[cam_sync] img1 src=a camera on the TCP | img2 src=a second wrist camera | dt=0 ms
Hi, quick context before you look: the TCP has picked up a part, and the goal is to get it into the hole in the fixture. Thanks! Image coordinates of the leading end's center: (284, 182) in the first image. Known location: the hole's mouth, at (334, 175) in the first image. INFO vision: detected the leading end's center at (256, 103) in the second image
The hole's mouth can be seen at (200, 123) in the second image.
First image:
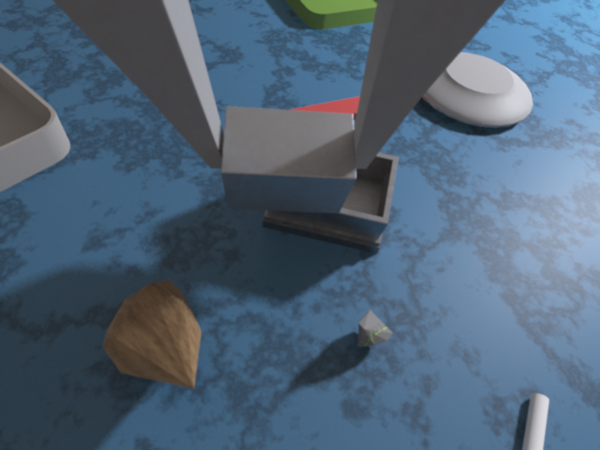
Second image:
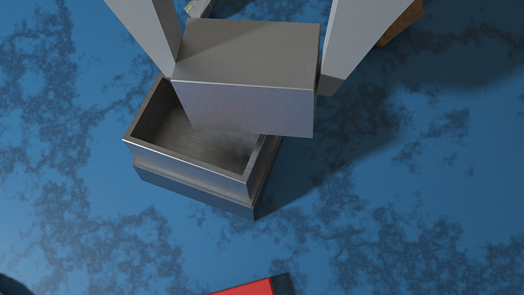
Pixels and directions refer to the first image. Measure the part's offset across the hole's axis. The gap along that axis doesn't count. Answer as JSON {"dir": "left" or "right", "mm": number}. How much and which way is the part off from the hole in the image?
{"dir": "left", "mm": 26.7}

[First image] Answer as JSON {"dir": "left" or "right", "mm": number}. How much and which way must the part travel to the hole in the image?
{"dir": "right", "mm": 26.7}

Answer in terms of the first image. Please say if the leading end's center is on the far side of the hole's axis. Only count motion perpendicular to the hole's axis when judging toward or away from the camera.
No

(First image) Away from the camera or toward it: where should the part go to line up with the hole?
Away from it

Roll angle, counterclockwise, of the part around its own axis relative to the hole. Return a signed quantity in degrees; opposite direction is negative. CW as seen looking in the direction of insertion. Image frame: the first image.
13

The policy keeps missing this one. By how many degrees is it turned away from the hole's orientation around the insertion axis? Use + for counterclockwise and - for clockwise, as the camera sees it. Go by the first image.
13°

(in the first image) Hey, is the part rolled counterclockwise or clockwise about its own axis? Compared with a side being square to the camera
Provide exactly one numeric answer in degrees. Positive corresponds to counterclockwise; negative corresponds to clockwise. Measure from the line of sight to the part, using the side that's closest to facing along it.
6

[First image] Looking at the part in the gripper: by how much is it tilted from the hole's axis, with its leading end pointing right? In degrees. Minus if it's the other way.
-4
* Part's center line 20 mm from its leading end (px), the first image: (286, 164)
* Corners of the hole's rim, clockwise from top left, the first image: (289, 136), (393, 159), (383, 217), (273, 192)
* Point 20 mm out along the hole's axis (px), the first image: (339, 157)
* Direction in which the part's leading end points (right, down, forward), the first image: [-0.10, 0.34, 0.93]
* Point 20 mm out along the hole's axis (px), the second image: (193, 104)
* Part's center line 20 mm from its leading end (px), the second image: (252, 80)
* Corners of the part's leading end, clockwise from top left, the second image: (206, 72), (318, 79), (312, 138), (193, 128)
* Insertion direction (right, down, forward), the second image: [0.04, 0.41, 0.91]
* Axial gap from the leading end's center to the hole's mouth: 0.92 cm
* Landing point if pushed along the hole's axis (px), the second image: (257, 112)
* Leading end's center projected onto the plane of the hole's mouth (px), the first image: (284, 190)
